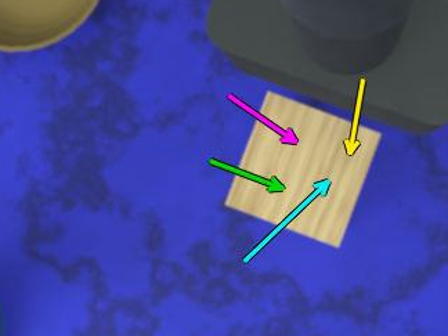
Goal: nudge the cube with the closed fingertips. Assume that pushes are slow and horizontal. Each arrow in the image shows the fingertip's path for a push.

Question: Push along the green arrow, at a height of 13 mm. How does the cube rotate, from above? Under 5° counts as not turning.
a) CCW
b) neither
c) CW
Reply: a
